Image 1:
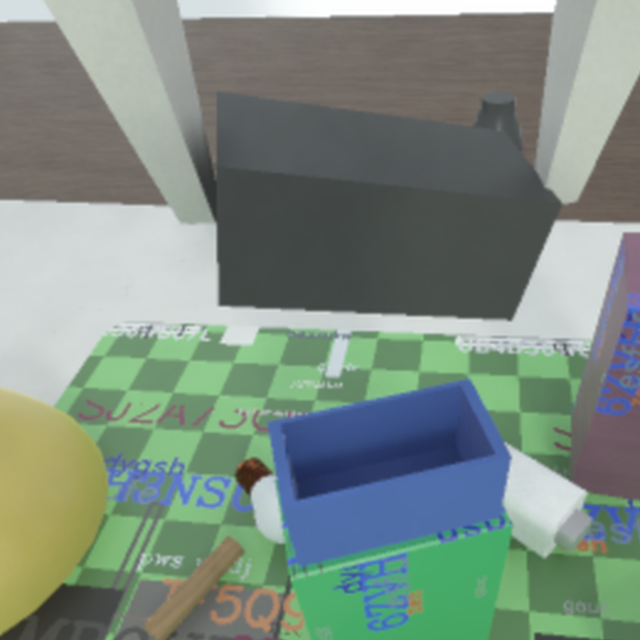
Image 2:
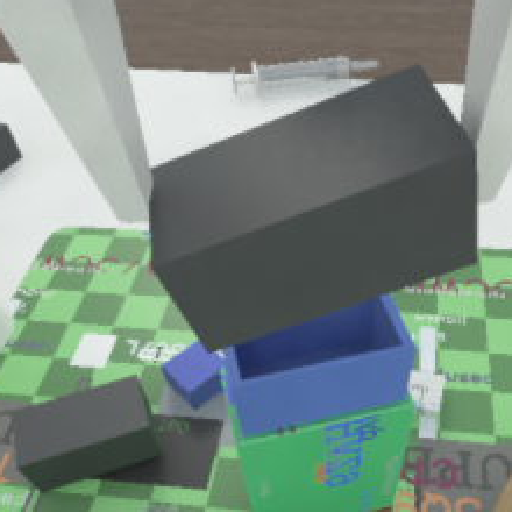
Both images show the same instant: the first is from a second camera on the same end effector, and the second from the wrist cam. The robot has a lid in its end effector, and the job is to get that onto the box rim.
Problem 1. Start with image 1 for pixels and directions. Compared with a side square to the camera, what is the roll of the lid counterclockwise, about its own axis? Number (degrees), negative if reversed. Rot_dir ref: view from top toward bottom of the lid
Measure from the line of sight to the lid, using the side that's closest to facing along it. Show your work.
Across its bottom, its midline runs from (218, 259) to (488, 278)
Square to the camera, that would run from (223, 240) to (494, 297)
So it's rolled about 15° counterclockwise
Answer: 15
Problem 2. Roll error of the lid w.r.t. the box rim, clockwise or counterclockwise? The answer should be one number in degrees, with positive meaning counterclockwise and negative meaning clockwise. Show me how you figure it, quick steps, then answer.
Across its bottom, its midline runs from (218, 259) to (488, 278)
Matched to the box rim, that would run from (218, 264) to (485, 273)
So it's rolled about 4° clockwise
Answer: -4
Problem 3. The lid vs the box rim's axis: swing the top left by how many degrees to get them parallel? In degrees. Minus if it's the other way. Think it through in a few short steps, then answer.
Bottom at (361, 269)
20 mm back along its center line: (383, 151)
If it were straight, that would be at (351, 150)
The difference has a component of 31.9 px right
At about 6.73 px/mm, that's 31.9 / 6.73 = 4.7 mm
Its top leans asin(4.7 / 20) = 14° that way, so its bottom points left
Answer: 14
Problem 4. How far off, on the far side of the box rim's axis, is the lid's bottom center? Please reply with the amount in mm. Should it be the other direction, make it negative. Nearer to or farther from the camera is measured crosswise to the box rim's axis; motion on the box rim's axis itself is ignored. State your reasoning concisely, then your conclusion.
Image 1: bottom at (361, 269), box rim at (384, 438)
Image 2: bottom at (324, 261), box rim at (312, 331)
Let g be the gap along the axis, d the offset away from image 1's camera, and s the offset to the right in image 1
s ≈ -1.9 mm
In image 1 it looks 29.5 mm out along the axis: 0.66 g + 0.75 d + 0.01 s = 29.5
In image 2 it looks 12.7 mm out along the axis: 0.68 g - 0.73 d - 0.03 s = 12.7
Solving: g = 31.3 mm, d = 11.8 mm
Answer: 11.8
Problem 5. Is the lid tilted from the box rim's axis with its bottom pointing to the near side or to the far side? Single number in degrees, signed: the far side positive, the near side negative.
-1
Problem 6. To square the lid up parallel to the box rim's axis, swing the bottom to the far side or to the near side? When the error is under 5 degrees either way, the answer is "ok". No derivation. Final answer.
ok
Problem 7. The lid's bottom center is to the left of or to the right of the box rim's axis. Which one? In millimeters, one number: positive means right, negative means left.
-1.9
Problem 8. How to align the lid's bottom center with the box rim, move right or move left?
Right
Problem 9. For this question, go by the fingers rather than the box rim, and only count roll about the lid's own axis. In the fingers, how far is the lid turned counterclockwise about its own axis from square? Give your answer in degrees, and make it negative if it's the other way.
9
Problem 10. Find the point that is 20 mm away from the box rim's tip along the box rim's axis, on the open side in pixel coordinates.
(379, 362)
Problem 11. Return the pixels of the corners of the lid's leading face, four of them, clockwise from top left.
(218, 219), (468, 240), (512, 321), (217, 307)
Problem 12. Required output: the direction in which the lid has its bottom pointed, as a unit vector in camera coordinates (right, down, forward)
[-0.18, 0.68, 0.71]
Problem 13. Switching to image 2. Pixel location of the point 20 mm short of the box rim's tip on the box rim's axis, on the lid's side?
(310, 266)
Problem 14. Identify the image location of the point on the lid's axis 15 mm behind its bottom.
(302, 192)
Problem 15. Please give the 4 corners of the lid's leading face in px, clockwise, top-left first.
(198, 259), (429, 175), (478, 264), (209, 355)
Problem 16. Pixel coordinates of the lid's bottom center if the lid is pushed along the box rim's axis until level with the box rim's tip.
(324, 369)
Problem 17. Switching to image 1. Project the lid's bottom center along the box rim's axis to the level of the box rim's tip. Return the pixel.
(372, 397)
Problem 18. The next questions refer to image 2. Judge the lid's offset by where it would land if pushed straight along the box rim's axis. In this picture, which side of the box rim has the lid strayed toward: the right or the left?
It has strayed toward the right.
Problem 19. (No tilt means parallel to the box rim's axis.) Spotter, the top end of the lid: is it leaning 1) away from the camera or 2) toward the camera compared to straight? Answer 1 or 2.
2
